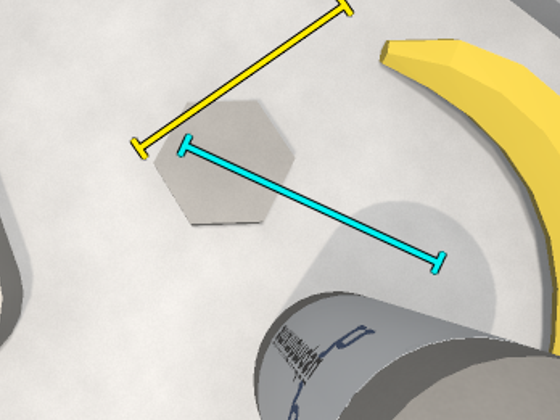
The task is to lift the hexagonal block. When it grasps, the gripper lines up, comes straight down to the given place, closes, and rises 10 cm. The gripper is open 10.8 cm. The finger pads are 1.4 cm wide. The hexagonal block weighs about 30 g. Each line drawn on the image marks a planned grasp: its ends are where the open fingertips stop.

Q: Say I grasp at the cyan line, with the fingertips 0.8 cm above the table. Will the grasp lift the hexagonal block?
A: No
